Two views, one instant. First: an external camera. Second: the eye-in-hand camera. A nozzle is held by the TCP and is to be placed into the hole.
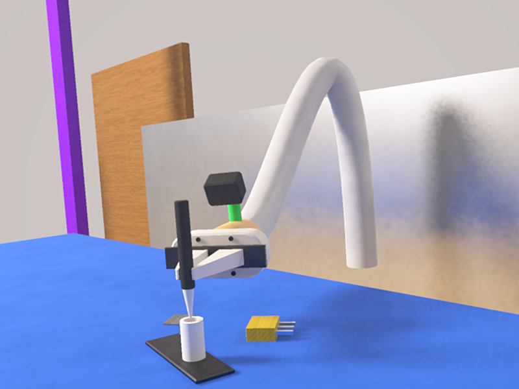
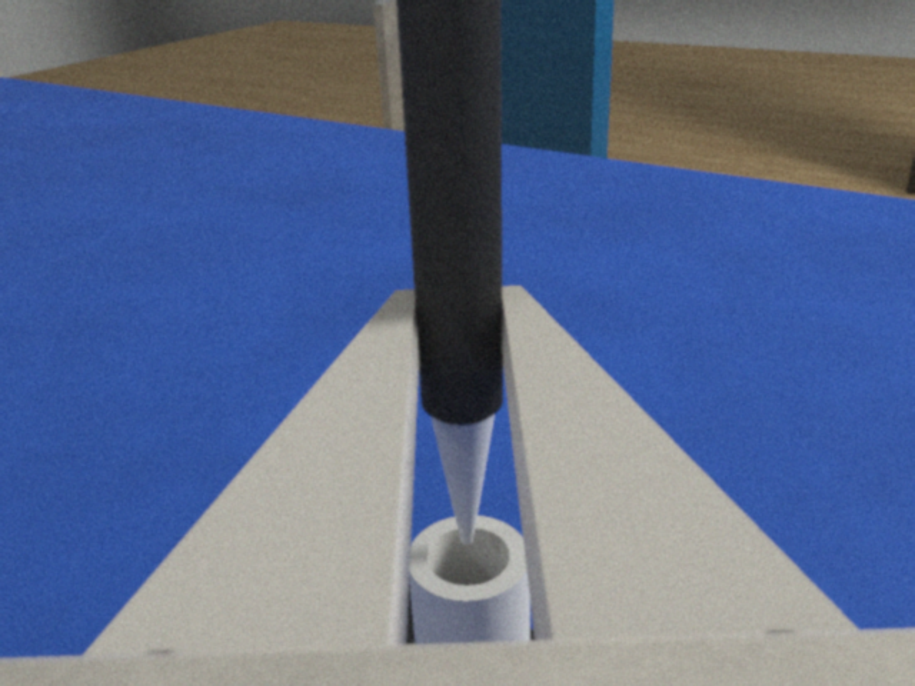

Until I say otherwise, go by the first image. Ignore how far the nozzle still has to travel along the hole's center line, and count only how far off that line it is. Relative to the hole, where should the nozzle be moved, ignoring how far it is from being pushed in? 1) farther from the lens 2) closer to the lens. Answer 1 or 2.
1

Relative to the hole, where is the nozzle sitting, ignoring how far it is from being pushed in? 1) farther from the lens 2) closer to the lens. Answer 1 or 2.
2

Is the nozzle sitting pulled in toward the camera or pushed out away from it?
Pulled in toward the camera, 1.7 mm.
